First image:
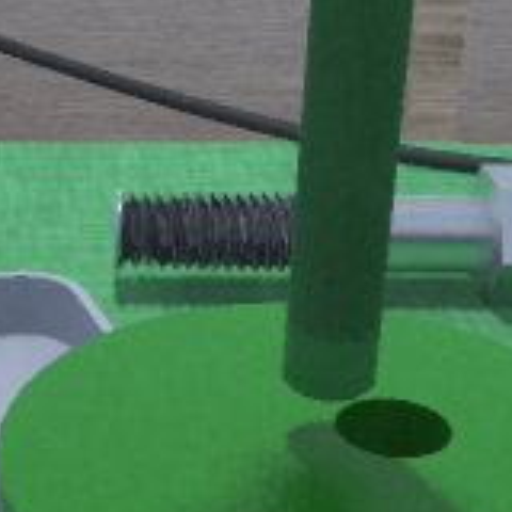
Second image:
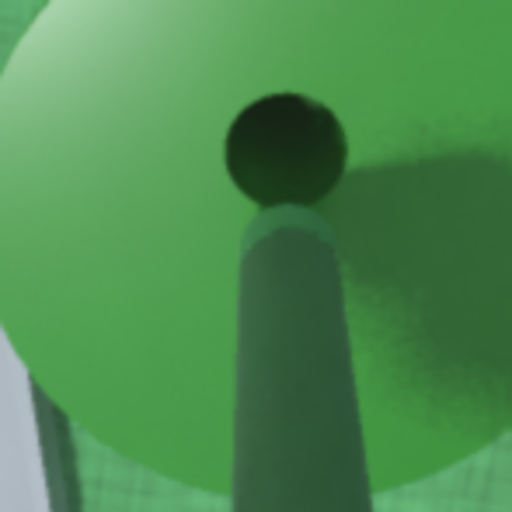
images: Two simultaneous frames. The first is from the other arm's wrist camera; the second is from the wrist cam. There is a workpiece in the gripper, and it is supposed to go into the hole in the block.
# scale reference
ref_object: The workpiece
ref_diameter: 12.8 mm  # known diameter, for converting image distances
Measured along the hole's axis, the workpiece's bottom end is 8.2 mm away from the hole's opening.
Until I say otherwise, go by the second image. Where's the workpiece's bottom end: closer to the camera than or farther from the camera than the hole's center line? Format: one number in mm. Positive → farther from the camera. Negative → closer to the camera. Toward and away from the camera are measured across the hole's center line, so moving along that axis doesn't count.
10.6
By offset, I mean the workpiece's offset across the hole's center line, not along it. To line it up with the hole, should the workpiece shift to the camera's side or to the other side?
the camera's side
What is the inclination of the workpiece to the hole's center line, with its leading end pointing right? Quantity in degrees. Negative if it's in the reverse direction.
0.1
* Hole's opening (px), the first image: [393, 427]
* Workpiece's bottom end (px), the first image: [327, 382]
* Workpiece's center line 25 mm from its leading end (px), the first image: [343, 210]
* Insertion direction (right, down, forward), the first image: [-0.07, 0.93, 0.35]
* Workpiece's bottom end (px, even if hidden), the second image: [287, 247]
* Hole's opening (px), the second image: [285, 152]
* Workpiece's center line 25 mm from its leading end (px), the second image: [291, 325]
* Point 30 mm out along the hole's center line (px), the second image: [291, 230]
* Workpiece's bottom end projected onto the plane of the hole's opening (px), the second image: [286, 225]
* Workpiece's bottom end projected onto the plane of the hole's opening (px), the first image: [323, 435]
